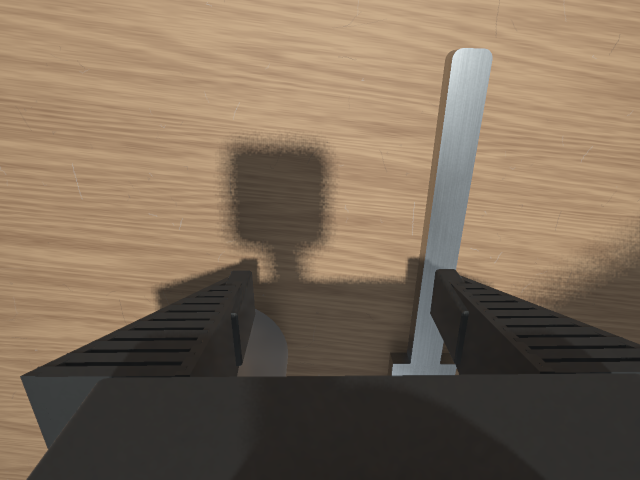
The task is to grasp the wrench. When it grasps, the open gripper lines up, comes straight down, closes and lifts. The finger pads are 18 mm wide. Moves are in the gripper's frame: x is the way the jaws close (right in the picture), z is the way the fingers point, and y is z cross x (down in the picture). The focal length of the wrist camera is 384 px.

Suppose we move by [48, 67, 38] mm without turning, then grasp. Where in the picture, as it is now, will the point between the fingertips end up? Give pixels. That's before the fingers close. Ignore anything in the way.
[423, 362]

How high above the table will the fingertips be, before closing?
5 mm

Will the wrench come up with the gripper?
Yes
